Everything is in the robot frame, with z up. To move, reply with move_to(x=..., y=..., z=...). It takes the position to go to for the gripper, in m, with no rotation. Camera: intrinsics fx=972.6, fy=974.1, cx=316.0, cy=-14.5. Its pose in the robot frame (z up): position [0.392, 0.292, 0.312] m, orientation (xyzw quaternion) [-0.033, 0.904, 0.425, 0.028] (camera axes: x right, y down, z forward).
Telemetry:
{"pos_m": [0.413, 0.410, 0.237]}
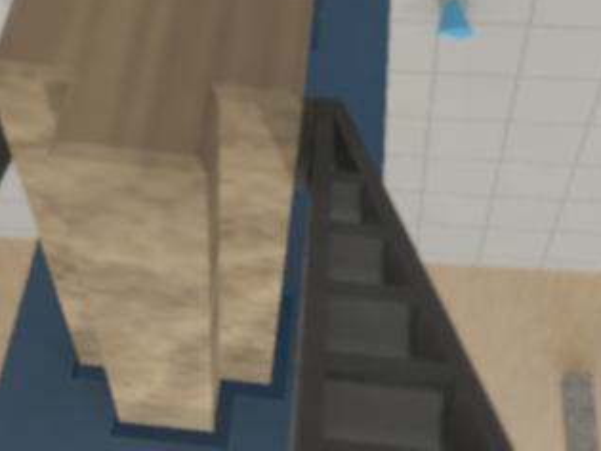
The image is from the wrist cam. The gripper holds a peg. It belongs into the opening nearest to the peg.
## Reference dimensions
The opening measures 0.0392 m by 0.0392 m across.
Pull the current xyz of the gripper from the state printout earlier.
[0.413, 0.410, 0.237]
